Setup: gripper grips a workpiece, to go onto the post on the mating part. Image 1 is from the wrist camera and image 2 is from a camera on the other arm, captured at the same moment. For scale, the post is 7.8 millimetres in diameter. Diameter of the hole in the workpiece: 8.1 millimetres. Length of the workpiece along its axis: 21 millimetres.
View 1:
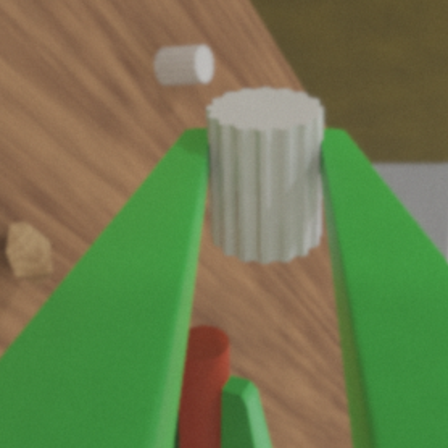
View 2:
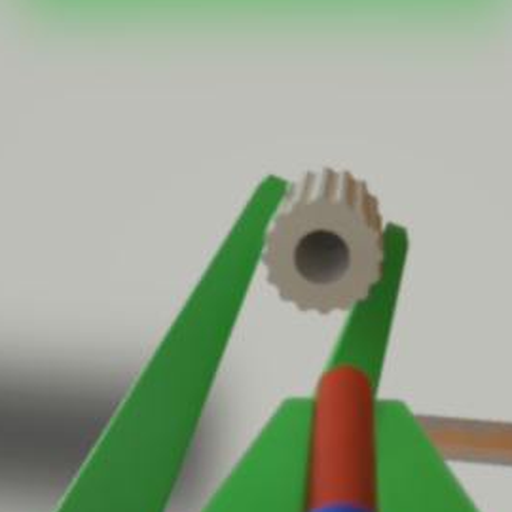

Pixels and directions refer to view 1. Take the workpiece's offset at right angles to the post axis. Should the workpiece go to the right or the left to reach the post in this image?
The left
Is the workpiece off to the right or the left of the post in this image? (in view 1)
The right
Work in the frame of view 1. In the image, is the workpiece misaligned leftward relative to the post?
No
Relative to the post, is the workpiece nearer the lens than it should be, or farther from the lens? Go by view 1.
Farther
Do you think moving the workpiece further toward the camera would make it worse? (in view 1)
No
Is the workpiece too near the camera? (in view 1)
No
